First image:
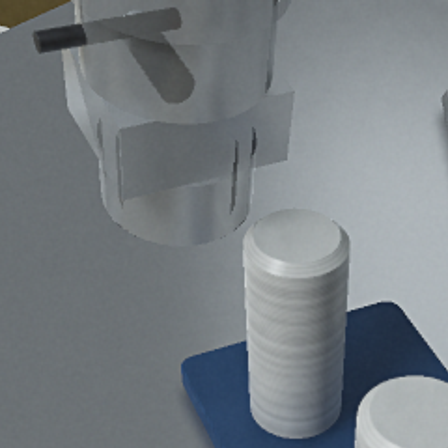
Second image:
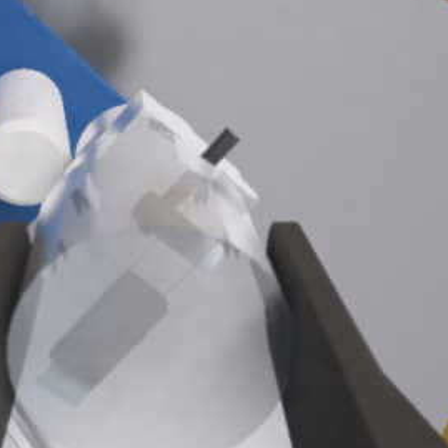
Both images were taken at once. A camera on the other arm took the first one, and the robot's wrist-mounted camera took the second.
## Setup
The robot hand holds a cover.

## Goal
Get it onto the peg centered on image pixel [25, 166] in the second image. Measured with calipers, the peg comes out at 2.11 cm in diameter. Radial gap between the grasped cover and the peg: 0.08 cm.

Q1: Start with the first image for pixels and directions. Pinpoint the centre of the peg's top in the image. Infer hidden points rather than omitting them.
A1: (297, 235)
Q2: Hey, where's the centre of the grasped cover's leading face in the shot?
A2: (177, 195)
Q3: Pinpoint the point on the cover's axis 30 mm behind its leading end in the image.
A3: (177, 58)
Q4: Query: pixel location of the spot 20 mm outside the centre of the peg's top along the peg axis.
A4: (297, 143)
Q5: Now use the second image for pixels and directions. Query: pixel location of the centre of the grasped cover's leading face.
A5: (138, 165)
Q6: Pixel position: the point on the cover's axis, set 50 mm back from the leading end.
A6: (145, 260)
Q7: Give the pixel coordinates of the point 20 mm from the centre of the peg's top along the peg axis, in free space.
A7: (25, 202)
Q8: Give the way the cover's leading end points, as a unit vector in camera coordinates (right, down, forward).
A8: [-0.05, -0.36, 0.93]
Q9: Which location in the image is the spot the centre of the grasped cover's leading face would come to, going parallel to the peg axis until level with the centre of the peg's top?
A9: (137, 162)
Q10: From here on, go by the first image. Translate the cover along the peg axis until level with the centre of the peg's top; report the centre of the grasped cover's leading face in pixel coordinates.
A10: (178, 203)
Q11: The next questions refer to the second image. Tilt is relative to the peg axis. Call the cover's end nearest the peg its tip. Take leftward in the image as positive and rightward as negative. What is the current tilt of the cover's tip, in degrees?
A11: -6°
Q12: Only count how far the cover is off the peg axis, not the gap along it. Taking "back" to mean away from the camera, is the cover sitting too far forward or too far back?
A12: too far back
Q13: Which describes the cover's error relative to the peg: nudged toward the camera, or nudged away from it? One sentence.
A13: It's nudged away from the camera.
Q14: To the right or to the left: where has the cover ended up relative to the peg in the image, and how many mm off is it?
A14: To the right, 25 mm
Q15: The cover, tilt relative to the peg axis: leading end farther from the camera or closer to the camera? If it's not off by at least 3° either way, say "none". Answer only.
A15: farther
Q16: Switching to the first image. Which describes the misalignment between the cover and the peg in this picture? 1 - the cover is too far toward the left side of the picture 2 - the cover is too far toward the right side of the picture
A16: 1
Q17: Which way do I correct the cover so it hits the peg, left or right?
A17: right
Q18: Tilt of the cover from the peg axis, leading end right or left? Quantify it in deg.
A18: left, 5°
